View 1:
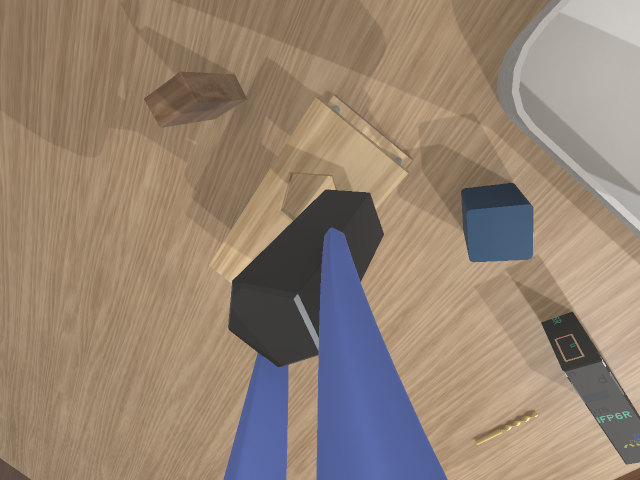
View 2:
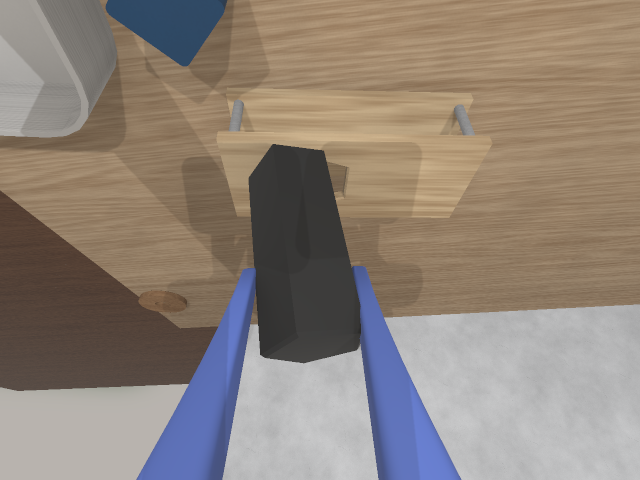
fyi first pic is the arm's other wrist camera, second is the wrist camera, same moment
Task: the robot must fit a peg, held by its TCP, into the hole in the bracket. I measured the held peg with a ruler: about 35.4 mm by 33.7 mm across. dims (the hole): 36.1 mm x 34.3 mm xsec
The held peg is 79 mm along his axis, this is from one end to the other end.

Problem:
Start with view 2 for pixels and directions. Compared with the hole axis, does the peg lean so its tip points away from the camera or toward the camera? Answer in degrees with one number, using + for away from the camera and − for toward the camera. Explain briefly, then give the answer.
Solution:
If it were straight, the peg would be seen about 46° from end-on
It's seen about 46° from end-on
Its rear end leans 46 - 46 = 0°
Answer: 0
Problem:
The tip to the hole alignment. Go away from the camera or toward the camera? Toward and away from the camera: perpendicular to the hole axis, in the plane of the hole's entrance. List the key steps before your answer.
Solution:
View 2: tip at (290, 170), hole at (315, 183)
View 1: tip at (349, 218), hole at (310, 203)
Let g be the gap along the axis, d the offset away from view 2's camera, and s the offset to the right in view 2
s ≈ -12.2 mm
In view 2 it looks -5.8 mm out along the axis: 0.74 g + 0.67 d + 0.03 s = -5.8
In view 1 it looks 18.4 mm across the axis (down is positive): -0.99 d + 0.13 s = 18.4
Solving: g = 10.9 mm, d = -20.2 mm
Answer: Away
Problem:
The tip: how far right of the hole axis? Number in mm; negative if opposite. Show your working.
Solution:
Tip at (290, 170), hole at (315, 183)
Gap along the axis ≈ 11.0 mm
Pushed straight in, it lands at (290, 153)
Its miss has a component of 24.9 px left
Scale that way ≈ 2.05 px/mm
Offset = 24.9 / 2.05 = 12.1 mm
Answer: -12.1
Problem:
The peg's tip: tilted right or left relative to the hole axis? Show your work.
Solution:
Tip at (290, 170)
50 mm back along its center line: (305, 269)
If it were straight, that would be at (286, 270)
The difference has a component of 18.9 px right
At about 2.72 px/mm, that's 18.9 / 2.72 = 6.9 mm
Its rear end leans asin(6.9 / 50) = 8° that way, so its tip points left
Answer: Left
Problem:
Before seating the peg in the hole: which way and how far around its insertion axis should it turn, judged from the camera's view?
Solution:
clockwise 2°
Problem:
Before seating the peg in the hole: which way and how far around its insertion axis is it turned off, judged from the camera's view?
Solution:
counterclockwise 2°
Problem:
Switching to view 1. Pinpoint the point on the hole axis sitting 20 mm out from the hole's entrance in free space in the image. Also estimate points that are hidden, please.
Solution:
(297, 216)
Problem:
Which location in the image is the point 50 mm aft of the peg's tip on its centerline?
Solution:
(307, 275)
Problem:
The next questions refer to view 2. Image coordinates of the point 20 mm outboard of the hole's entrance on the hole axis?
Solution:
(316, 214)
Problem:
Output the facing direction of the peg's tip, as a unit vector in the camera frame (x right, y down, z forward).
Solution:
[-0.16, -0.84, 0.52]
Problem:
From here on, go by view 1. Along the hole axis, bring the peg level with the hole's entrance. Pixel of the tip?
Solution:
(353, 211)
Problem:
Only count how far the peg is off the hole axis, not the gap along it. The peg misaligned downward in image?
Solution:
Yes
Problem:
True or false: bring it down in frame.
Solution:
False
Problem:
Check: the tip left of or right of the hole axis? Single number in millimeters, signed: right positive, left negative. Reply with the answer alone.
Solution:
23.4
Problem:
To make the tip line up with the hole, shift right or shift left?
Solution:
Left
